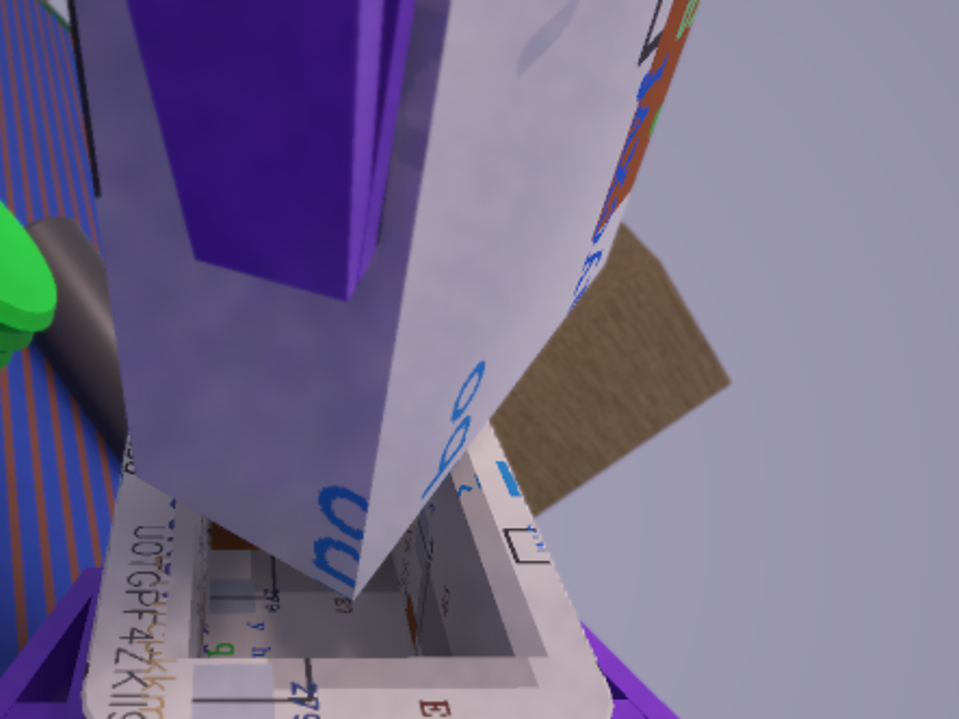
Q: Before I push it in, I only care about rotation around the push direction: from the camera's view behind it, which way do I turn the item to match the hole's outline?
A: Counterclockwise
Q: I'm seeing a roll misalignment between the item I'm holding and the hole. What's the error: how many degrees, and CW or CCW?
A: 36° CW
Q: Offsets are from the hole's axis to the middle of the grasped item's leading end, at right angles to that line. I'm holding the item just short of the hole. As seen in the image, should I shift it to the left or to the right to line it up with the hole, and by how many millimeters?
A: To the left, 6.3 mm
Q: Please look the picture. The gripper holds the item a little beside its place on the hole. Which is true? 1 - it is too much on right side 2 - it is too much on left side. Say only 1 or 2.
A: 1
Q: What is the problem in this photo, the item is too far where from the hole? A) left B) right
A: B
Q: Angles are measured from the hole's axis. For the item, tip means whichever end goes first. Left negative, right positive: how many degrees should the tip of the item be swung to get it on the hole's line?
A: 2°
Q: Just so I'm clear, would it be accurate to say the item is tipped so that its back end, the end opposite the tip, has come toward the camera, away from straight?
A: Yes
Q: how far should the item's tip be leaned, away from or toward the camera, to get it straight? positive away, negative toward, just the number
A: -19°
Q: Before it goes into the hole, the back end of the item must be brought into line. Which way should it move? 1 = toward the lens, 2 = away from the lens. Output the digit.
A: 2
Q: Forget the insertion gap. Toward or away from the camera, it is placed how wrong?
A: Too far away from the camera
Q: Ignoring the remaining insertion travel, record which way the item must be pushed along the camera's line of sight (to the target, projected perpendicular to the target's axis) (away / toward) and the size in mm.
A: Toward, 4.3 mm
